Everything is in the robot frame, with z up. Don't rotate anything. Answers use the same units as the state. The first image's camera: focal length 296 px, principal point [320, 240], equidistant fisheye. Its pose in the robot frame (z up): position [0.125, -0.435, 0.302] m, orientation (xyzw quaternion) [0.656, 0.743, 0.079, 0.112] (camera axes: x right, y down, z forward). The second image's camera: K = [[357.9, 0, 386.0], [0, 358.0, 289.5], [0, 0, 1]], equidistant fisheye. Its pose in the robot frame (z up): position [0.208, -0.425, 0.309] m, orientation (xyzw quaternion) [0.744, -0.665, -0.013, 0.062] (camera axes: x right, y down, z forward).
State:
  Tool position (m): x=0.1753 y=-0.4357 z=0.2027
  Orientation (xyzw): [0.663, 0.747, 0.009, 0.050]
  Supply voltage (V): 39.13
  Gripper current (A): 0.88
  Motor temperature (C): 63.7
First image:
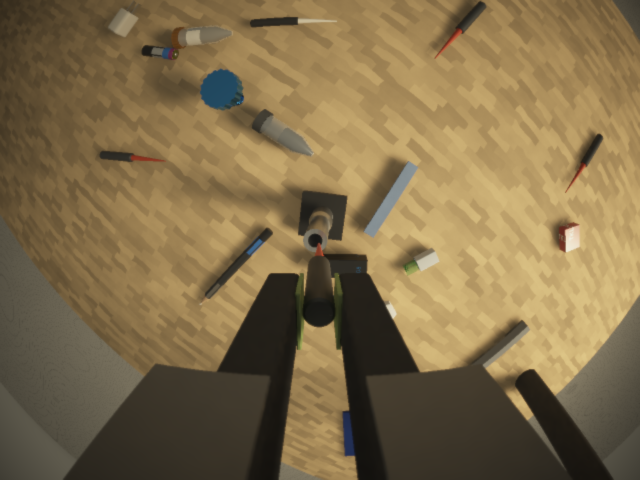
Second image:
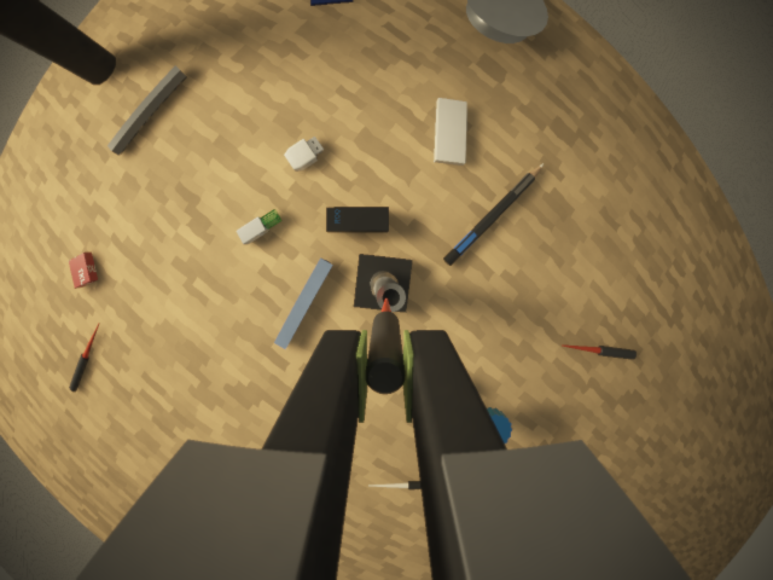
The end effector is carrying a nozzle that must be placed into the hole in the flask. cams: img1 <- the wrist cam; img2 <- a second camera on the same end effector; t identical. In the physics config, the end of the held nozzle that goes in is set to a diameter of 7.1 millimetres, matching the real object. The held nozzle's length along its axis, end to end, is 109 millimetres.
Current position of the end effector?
x=0.1753 y=-0.4357 z=0.2027
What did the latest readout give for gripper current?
0.88 A
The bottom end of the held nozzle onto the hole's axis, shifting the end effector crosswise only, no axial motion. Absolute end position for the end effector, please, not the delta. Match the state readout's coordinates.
x=0.1756 y=-0.4389 z=0.2027
